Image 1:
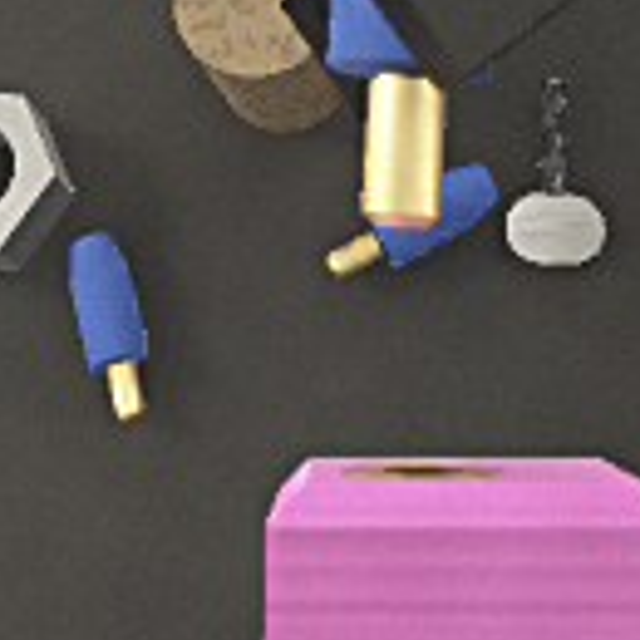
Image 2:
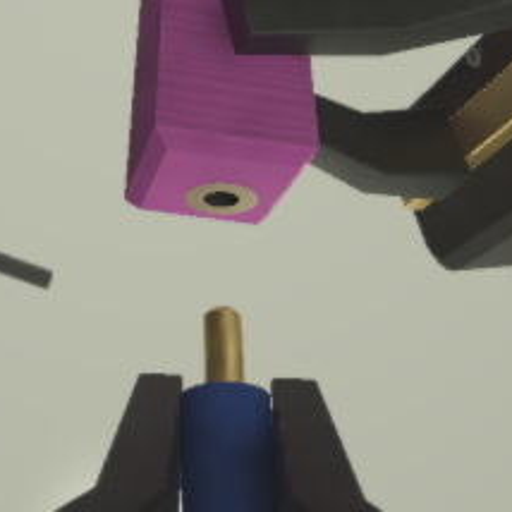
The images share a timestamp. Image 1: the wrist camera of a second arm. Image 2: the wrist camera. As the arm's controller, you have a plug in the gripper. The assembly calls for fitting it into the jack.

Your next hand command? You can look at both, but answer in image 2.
Tilt the plug's back end 4° farther from the camera, pivoting on its leading end. Shift the plug 1.4 mm closer to the camera. Then guide it straight in.
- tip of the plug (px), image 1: (399, 226)
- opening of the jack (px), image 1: (422, 471)
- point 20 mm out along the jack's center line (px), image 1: (418, 172)
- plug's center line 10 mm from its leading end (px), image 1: (408, 85)
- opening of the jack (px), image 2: (221, 199)
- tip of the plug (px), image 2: (222, 311)
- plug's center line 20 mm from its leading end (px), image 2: (228, 475)
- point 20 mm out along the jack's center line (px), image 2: (222, 336)
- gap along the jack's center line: 16.2 mm
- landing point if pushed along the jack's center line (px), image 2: (221, 203)
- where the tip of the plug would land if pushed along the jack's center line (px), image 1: (401, 471)
